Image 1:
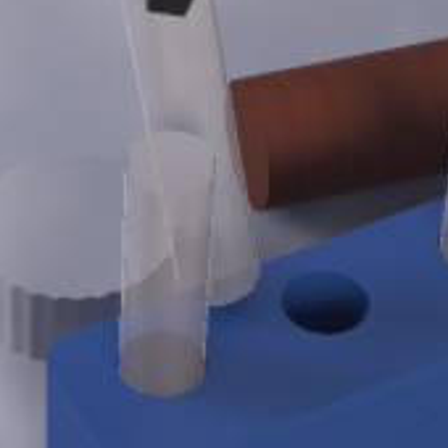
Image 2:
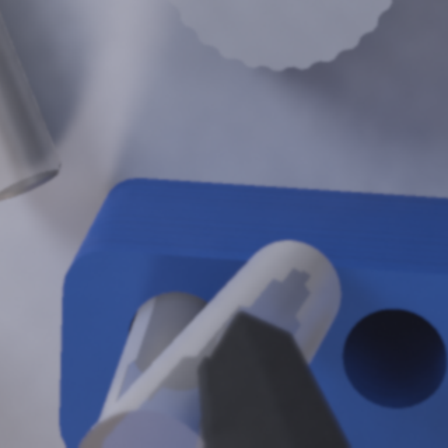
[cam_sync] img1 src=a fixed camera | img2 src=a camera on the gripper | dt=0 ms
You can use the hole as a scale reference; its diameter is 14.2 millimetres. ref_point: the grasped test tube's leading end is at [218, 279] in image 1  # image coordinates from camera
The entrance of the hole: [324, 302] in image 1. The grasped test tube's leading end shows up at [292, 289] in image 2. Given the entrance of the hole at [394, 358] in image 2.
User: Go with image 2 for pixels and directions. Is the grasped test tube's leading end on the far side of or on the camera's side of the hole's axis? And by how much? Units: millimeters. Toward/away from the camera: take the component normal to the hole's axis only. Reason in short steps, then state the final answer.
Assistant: Image 2: leading end at [292, 289], hole at [394, 358]
Image 1: leading end at [218, 279], hole at [324, 302]
Let g be the gap along the axis, d the offset away from image 2's camera, and s the offset to the right in image 2
s ≈ -13.5 mm
In image 2 it looks -9.8 mm out along the axis: 0.37 g + 0.92 d + 0.08 s = -9.8
In image 1 it looks 1.9 mm out along the axis: 0.7 g - 0.56 d + 0.45 s = 1.9
Solving: g = 2.9 mm, d = -10.6 mm
Answer: 10.6 mm to the camera's side

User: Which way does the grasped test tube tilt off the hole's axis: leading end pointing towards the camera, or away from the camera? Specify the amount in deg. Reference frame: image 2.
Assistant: 7° away

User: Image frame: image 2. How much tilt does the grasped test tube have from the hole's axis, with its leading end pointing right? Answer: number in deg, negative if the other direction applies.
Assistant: 7
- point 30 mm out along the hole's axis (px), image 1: [339, 165]
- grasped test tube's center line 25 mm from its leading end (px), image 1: [197, 161]
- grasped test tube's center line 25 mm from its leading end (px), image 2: [259, 334]
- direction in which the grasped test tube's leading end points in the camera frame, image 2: [0.26, 0.03, 0.96]
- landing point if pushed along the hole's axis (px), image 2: [292, 282]
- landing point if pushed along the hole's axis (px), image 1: [217, 292]
